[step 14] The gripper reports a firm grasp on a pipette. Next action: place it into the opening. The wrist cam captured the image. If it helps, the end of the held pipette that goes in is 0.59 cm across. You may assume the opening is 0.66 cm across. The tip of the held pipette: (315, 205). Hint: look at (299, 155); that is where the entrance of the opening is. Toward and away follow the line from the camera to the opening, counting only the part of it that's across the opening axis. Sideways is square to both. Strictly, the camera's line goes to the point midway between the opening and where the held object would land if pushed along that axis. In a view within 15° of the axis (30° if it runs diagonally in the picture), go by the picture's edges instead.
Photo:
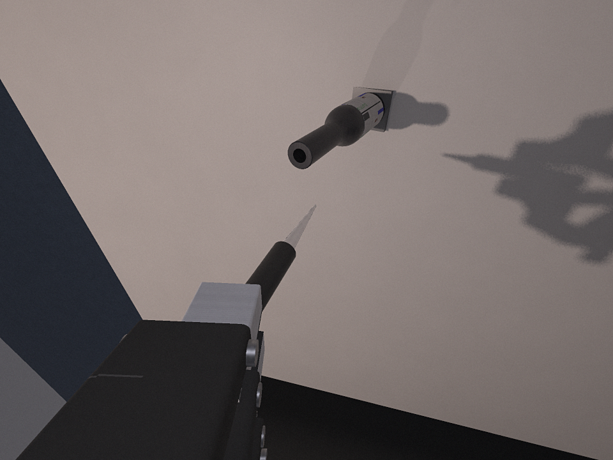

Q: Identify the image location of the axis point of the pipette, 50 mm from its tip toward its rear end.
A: (269, 274)
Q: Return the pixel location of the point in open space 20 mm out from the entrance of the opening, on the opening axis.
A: (275, 171)
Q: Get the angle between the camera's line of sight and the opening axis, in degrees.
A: 35 degrees
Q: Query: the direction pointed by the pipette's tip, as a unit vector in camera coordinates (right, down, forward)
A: [0.35, -0.55, 0.76]
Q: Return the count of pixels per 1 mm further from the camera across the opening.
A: 1.9
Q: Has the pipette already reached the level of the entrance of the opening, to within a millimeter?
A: Yes
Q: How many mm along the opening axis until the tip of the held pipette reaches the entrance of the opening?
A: 0.2 mm
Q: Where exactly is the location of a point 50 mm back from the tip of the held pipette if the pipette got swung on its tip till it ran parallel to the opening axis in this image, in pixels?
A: (254, 267)
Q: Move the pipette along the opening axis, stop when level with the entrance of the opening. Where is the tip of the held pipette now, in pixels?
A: (315, 205)
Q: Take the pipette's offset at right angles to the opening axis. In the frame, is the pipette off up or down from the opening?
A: down
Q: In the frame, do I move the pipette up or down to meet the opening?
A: up
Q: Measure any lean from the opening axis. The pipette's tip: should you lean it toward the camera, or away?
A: toward
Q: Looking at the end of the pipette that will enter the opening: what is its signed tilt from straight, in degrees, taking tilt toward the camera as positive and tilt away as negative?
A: -4°
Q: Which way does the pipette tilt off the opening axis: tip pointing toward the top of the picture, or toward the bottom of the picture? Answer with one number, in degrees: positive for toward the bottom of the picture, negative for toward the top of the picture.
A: -6
